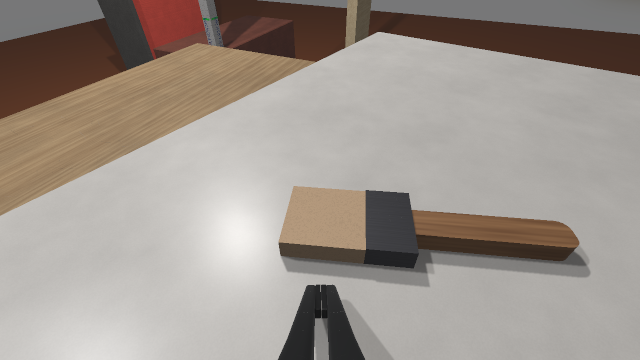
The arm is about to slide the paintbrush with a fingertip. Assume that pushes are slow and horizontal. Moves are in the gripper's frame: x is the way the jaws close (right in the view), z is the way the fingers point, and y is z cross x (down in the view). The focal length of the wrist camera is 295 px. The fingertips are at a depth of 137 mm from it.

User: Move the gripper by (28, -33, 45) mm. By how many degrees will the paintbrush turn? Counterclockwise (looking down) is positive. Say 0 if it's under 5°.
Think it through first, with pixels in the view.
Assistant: The push goes from (320, 288) to (366, 202).
In the view, it goes mostly up.
The center of mass is at (399, 227).
The push's line passes left of the center of mass.
Pushing up, left of the center of mass, turns it clockwise.
Answer: -22

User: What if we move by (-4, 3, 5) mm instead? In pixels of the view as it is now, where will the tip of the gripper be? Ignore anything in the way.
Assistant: (312, 289)
